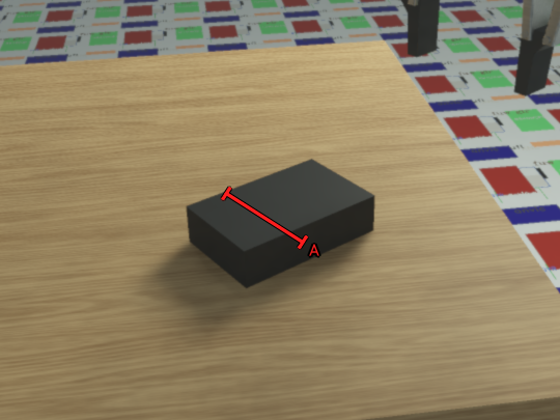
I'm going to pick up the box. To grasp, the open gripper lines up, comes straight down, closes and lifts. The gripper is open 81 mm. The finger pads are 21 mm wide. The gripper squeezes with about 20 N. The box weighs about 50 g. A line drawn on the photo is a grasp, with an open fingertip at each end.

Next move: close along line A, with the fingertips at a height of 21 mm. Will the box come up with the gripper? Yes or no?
Yes
